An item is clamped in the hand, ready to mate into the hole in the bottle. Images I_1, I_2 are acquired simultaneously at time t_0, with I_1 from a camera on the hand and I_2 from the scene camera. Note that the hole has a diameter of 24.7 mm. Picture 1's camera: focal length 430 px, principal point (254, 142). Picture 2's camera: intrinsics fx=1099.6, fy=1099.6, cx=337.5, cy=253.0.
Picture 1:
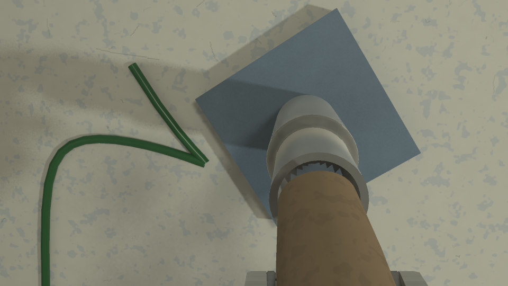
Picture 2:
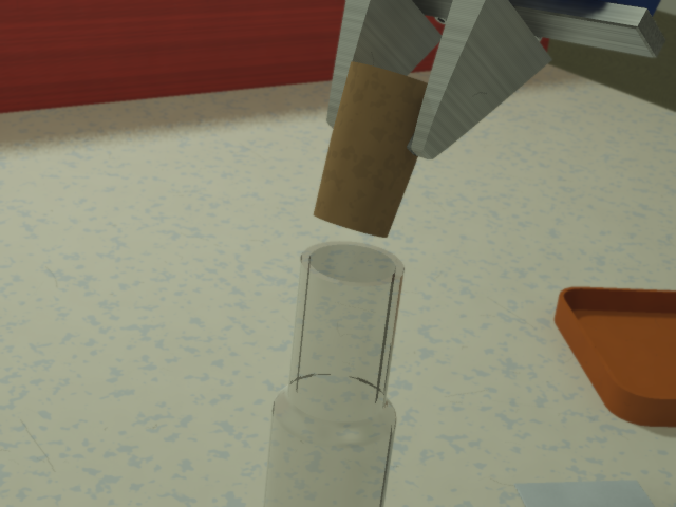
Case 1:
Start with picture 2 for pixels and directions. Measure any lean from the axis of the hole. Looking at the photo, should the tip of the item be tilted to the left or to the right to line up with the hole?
To the right.

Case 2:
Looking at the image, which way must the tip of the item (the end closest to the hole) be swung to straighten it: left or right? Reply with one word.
right

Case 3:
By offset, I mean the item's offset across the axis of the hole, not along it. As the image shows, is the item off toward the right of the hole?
No

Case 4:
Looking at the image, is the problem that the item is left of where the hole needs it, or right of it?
It's left of it.

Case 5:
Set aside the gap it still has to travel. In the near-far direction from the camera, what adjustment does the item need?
Move it farther from the camera.

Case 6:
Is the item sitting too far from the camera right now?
No

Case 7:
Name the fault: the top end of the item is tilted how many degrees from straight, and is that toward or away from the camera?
19 degrees away from the camera
